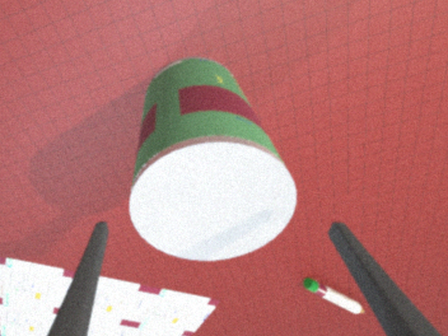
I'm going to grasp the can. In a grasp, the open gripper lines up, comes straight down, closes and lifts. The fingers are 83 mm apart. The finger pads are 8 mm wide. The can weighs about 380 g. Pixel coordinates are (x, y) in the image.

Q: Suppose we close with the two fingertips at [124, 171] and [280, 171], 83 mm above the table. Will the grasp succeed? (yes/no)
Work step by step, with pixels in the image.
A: Way in: clear.
The fingers overlap it by 27 mm from their tips.
Width at the pads: 73 mm
Once gripped, the pads press on it head-on.
Weight: about 380 g
Center of mass: [199, 142], 1 mm horizontally from the middle of where it's gripped
The pads can hold that.
Answer: yes
